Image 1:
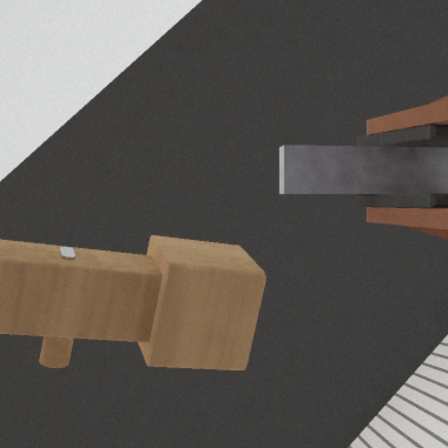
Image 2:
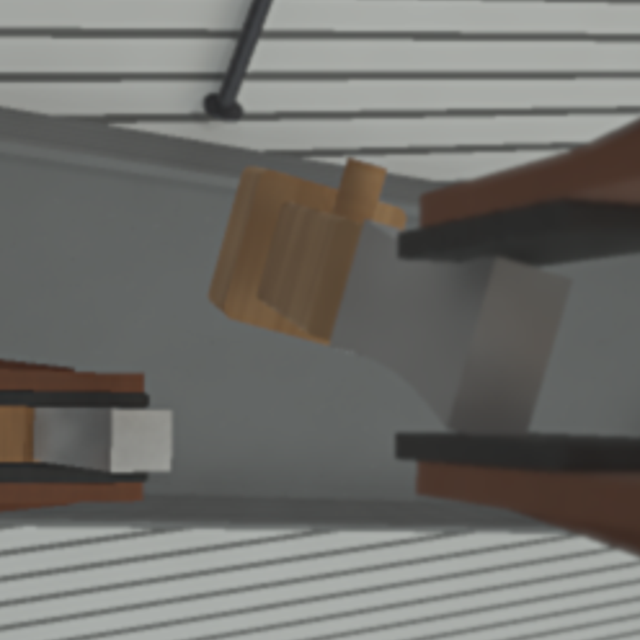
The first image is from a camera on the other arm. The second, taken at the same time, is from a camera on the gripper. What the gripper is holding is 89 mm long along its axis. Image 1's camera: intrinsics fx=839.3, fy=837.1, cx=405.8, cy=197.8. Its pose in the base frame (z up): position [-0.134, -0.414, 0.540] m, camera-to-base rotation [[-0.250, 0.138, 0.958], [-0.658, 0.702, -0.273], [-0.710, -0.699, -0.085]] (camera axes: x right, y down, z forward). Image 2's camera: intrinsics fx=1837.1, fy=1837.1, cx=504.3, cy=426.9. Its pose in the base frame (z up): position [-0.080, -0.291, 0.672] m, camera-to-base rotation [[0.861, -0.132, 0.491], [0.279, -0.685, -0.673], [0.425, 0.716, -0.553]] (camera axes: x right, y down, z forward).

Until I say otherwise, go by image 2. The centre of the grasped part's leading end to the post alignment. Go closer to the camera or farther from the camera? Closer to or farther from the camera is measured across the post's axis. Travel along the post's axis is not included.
Closer

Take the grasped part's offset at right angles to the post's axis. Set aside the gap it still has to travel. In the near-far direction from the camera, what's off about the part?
It's too far from the camera.

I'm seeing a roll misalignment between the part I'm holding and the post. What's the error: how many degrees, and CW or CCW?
13° CW

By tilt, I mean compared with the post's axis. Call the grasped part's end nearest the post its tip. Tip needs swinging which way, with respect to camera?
Toward the camera.

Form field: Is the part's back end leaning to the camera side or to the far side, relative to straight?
The back end leans 14° to the camera side.

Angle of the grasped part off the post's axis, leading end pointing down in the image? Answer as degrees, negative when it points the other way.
-7

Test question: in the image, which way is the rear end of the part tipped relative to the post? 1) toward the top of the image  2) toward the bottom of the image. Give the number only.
2

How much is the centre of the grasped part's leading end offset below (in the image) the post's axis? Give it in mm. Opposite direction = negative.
-20

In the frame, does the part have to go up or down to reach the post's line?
It has to go down in the frame.

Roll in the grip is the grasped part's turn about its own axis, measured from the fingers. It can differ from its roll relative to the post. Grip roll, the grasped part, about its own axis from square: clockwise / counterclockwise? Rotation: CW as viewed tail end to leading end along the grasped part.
Clockwise
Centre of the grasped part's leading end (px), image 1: [242, 305]
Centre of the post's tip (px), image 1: [281, 170]
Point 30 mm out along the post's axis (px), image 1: [53, 168]
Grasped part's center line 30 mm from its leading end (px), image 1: [38, 288]
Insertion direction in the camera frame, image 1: [0.97, 0.00, 0.25]
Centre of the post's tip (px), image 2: [141, 440]
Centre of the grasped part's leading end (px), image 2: [293, 252]
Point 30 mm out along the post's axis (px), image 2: [244, 450]
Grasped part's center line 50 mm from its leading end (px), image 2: [387, 296]
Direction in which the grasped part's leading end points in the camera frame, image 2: [-0.27, -0.16, 0.95]
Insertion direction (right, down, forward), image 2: [-0.50, -0.02, 0.87]
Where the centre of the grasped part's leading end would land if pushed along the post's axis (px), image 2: [278, 255]
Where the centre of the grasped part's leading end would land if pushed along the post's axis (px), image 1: [270, 305]
